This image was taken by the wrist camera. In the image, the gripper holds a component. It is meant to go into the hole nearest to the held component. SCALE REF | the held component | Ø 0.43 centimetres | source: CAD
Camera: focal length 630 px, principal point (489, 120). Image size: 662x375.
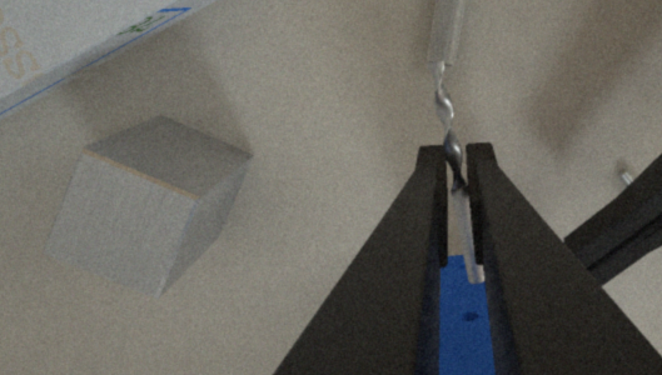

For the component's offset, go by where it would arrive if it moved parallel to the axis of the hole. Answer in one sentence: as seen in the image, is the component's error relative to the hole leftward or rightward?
Its error is rightward.
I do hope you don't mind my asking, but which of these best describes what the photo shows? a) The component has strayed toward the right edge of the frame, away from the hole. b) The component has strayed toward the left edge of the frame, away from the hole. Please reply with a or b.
a
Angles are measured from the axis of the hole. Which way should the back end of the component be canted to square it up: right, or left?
It should be canted right.
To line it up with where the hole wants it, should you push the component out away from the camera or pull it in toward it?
Push out
